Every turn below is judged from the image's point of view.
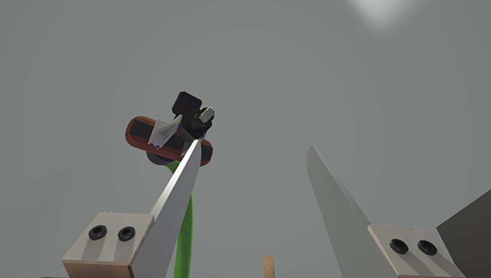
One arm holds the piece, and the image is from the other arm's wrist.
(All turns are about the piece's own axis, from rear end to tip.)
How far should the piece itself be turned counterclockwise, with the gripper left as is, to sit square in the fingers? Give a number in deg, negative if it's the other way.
26
